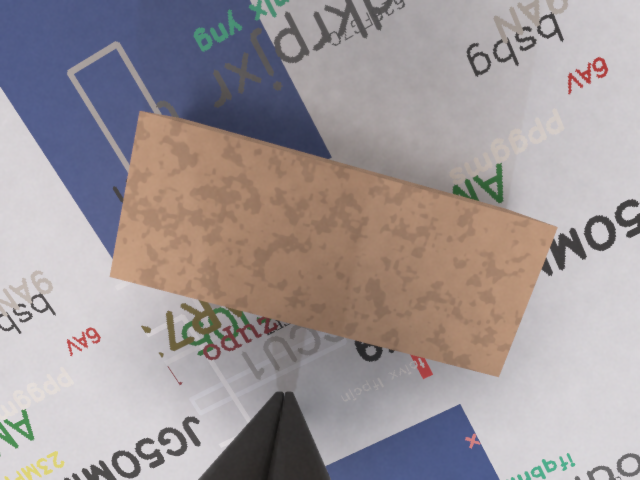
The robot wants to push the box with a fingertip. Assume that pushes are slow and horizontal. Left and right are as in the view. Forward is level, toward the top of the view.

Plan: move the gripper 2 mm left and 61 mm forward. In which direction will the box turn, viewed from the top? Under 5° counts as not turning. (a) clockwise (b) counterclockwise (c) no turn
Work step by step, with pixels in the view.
The push goes from [284, 411] to [272, 208].
In the view, it goes mostly up.
The center of mass is at [329, 239]. Projected to the push's height, it's at [328, 232].
The push's line passes left of the center of mass.
Pushing up, left of the center of mass, turns it clockwise.
Answer: a
